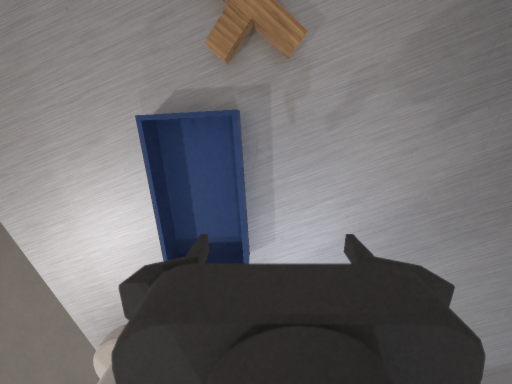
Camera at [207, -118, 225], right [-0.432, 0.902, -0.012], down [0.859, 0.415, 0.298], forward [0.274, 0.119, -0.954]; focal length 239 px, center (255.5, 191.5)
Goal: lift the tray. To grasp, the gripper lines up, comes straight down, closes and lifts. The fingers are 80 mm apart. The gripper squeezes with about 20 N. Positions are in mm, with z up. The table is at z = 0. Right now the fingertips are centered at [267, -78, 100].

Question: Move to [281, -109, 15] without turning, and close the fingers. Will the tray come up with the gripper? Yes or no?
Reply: Yes

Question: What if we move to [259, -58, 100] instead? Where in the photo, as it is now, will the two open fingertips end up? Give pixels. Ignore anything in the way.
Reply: [244, 246] and [380, 246]

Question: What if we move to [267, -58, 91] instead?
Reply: [240, 248] and [367, 248]
